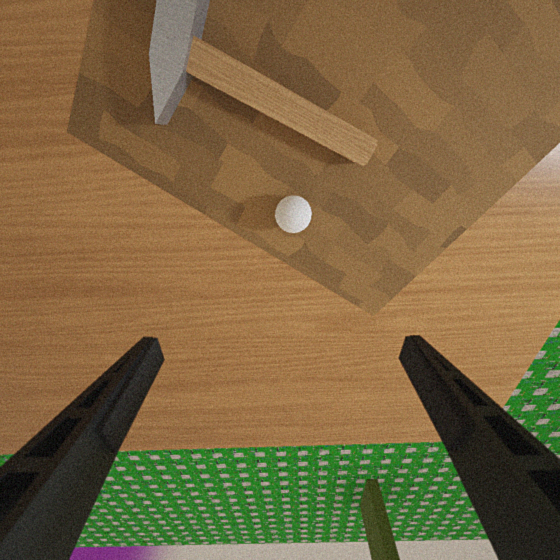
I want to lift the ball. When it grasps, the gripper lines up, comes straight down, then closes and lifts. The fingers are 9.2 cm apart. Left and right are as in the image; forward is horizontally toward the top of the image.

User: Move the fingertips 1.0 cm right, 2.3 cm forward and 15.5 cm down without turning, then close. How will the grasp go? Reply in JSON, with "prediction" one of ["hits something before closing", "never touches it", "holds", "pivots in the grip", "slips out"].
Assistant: {"prediction": "slips out"}

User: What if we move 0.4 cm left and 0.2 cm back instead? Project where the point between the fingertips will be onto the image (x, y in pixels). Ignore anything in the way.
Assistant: (270, 350)
